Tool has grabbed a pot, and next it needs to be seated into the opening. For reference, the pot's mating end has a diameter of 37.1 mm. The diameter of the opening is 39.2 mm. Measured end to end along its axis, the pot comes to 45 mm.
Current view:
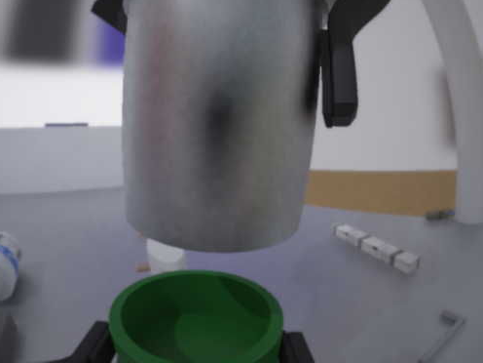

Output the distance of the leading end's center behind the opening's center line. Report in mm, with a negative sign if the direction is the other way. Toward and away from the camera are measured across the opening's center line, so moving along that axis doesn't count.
-2.4
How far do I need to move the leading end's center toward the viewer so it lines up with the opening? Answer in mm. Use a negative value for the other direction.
-2.4
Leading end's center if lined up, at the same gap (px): [193, 210]
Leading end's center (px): [212, 214]
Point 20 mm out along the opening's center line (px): [193, 245]
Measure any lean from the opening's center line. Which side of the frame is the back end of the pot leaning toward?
Right
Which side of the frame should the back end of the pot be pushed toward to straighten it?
Left
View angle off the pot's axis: 71°
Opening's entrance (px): [195, 309]
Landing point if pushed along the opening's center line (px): [212, 315]
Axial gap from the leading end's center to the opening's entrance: 28.6 mm
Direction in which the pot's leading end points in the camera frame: [-0.06, 1.00, -0.03]
